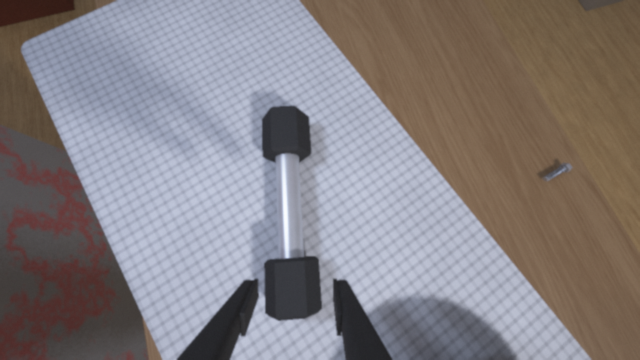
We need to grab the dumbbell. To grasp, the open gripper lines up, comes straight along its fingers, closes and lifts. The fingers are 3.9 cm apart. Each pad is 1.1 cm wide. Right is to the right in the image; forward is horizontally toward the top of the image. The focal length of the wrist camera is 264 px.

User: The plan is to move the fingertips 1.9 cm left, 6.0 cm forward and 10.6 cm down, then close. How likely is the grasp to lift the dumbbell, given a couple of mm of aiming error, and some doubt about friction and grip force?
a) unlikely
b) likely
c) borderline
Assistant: c
